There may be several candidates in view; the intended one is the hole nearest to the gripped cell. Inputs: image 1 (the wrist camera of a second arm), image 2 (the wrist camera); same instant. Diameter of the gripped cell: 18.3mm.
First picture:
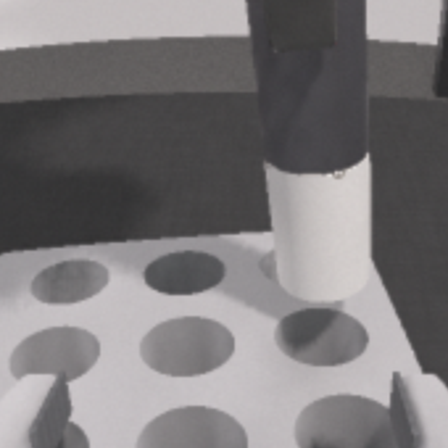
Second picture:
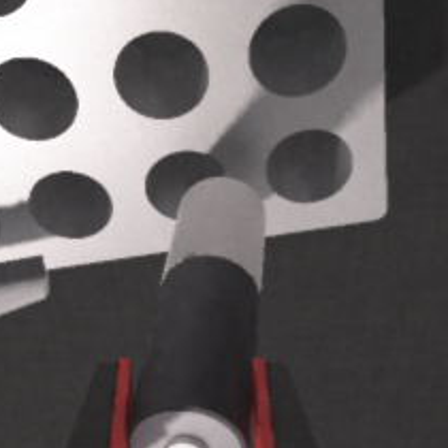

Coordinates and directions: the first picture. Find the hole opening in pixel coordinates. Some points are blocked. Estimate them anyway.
(321, 335)
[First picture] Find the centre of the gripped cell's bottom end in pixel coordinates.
(323, 273)
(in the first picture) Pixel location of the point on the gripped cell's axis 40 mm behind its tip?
(312, 85)
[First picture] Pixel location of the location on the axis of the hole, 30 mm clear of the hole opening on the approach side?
(330, 199)
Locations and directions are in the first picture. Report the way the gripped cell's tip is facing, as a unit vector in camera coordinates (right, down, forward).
[0.09, 0.68, 0.73]
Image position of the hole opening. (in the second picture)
(187, 187)
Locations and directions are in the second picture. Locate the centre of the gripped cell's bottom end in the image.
(222, 214)
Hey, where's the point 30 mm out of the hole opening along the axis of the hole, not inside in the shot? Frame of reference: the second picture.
(187, 279)
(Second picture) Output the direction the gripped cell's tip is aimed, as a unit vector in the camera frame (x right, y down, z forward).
[0.11, -0.63, 0.77]
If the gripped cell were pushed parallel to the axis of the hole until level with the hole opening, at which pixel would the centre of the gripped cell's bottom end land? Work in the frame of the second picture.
(221, 186)
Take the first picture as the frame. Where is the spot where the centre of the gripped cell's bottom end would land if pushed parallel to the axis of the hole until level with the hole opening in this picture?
(321, 313)
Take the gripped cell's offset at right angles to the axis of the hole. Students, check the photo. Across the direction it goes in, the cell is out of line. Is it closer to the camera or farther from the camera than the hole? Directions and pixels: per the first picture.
Farther
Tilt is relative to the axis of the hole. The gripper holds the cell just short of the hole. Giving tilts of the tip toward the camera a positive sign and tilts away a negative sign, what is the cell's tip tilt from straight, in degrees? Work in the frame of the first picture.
-7°
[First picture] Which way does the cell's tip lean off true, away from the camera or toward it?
Away
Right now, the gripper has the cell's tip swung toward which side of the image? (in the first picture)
Right
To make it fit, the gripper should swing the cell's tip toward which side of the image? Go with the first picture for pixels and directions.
Left
